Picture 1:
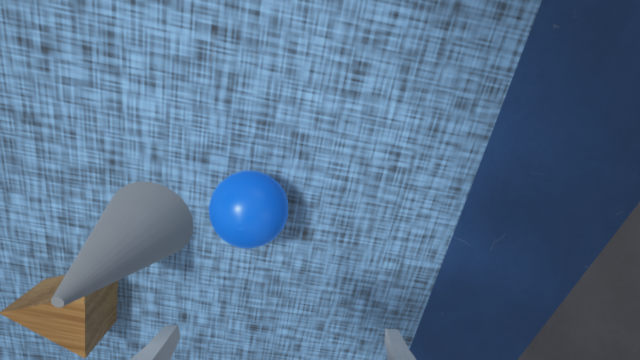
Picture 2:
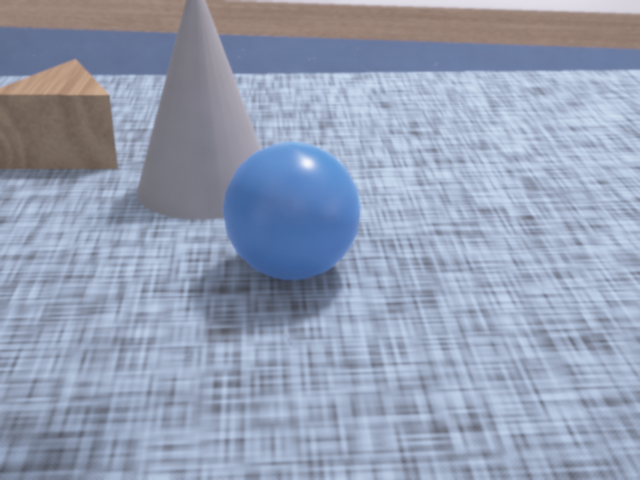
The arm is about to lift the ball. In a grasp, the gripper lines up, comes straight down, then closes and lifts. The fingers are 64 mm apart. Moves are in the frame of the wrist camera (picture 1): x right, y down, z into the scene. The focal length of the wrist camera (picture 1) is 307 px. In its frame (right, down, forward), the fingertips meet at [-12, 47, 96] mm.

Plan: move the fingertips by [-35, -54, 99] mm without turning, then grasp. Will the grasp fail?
Yes
